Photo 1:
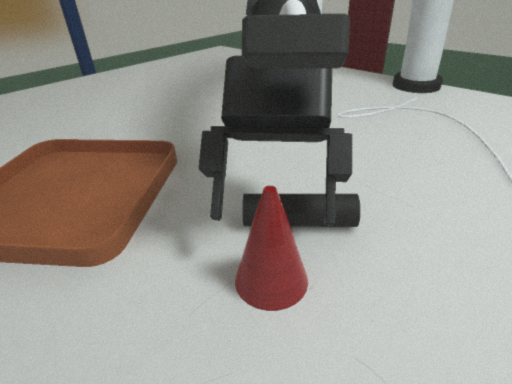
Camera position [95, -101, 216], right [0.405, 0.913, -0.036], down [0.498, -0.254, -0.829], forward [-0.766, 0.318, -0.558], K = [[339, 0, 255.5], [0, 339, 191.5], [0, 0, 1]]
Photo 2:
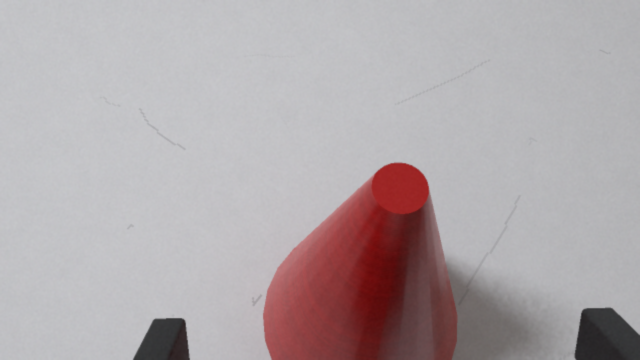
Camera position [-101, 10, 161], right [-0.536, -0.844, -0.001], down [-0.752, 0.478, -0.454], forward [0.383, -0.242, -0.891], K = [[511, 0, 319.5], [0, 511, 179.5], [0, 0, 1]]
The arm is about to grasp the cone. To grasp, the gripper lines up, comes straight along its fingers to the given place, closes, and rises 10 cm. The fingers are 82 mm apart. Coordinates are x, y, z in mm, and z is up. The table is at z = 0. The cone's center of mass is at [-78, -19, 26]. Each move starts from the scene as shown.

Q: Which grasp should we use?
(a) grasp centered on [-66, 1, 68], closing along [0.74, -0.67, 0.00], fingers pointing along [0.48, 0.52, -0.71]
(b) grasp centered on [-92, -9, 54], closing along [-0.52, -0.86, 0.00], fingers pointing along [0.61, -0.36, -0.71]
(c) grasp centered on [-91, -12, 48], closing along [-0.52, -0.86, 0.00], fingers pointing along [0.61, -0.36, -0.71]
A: (a)

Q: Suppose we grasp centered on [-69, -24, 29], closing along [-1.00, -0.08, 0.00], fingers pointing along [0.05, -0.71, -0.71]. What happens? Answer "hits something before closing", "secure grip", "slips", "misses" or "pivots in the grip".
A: secure grip

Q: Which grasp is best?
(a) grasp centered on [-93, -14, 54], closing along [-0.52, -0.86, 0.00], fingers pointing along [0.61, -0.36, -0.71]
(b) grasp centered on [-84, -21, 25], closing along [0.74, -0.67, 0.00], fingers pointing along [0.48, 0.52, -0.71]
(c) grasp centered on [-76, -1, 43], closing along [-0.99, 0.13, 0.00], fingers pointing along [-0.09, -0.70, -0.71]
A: (b)

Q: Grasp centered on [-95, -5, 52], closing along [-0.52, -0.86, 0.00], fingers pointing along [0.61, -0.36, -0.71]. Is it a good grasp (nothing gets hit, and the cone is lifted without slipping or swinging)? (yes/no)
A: no

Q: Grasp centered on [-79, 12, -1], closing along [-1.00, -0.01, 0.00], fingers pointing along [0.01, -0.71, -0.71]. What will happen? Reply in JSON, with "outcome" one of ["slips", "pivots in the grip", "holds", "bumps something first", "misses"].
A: {"outcome": "bumps something first"}

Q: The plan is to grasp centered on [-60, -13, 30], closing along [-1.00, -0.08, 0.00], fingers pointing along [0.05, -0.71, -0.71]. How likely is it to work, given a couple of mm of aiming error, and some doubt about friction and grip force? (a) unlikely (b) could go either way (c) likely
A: b
